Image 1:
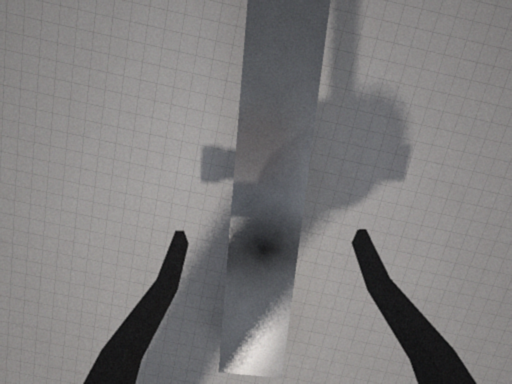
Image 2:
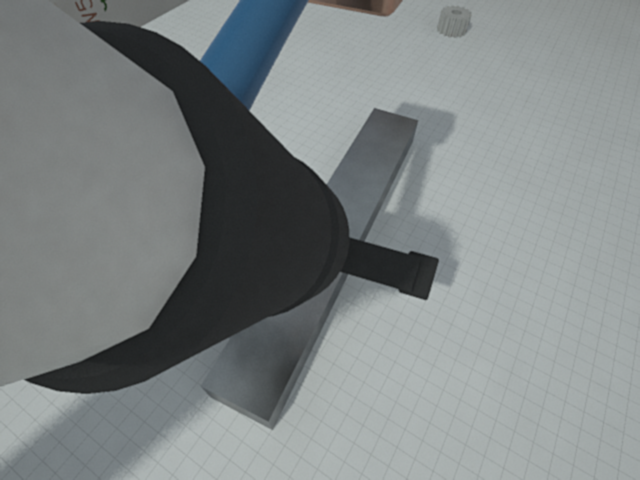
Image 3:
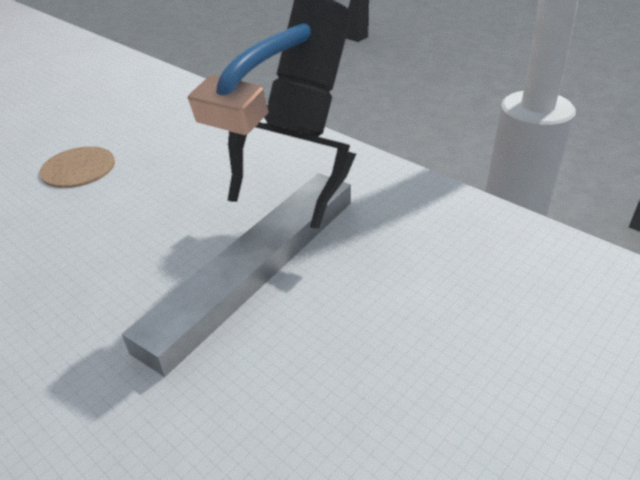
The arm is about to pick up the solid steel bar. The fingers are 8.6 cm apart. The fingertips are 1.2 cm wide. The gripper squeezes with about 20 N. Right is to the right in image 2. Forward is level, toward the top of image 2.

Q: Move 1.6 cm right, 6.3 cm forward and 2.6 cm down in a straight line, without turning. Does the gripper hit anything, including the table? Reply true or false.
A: false
